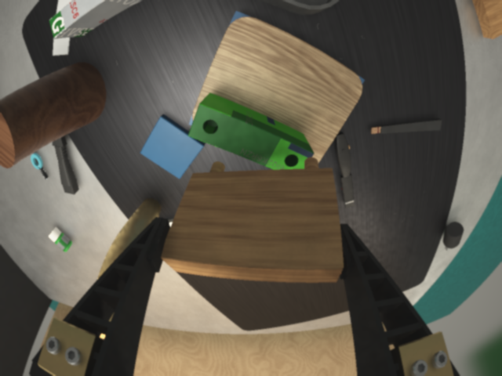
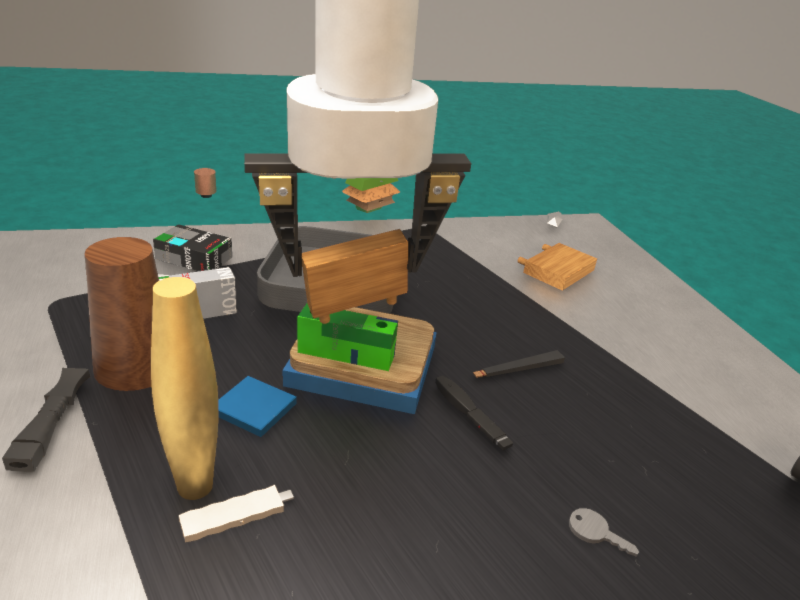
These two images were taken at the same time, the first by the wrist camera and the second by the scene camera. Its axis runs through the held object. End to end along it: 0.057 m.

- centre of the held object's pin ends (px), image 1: [263, 163]
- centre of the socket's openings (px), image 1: [252, 143]
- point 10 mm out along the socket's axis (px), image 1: [252, 152]
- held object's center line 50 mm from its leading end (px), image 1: [248, 256]
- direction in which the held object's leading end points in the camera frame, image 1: [0.14, -0.74, 0.66]
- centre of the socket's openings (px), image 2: [348, 318]
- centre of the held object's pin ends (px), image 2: [358, 310]
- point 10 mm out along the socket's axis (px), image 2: [349, 305]
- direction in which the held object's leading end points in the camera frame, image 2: [-0.01, 0.69, 0.72]
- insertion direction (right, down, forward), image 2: [-0.09, 0.85, 0.51]
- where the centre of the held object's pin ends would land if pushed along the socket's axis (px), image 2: [357, 322]
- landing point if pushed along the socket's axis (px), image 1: [262, 154]

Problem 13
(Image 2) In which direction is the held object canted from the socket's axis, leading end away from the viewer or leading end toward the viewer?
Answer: away

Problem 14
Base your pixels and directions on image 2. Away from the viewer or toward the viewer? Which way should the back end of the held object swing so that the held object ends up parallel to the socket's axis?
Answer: away

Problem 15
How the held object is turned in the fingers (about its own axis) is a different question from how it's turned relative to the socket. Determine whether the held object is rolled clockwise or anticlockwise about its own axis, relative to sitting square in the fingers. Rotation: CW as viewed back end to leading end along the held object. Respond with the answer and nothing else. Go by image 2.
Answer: anticlockwise

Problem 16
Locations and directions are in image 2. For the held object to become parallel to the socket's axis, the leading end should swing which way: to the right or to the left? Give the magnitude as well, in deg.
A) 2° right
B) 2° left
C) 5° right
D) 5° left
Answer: D

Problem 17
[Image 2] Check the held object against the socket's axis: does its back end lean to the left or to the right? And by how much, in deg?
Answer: left, 5°

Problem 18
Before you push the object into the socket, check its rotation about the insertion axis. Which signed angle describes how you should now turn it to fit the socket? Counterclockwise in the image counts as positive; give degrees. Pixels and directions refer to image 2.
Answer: -34°

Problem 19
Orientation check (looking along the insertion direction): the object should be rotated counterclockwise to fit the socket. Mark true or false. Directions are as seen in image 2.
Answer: False

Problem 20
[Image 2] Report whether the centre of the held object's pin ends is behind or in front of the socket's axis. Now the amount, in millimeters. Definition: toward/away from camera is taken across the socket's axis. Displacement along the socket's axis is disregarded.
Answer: in front, 5 mm

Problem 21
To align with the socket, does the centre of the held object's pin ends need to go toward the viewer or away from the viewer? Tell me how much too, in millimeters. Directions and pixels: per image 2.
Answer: away, 5 mm

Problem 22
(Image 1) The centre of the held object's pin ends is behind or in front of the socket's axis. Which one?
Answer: behind

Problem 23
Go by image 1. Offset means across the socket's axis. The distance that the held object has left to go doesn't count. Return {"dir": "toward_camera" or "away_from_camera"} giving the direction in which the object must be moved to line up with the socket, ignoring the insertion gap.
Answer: {"dir": "toward_camera"}

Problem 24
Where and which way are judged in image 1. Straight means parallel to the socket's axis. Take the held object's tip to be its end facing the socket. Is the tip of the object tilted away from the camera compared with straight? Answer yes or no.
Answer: no
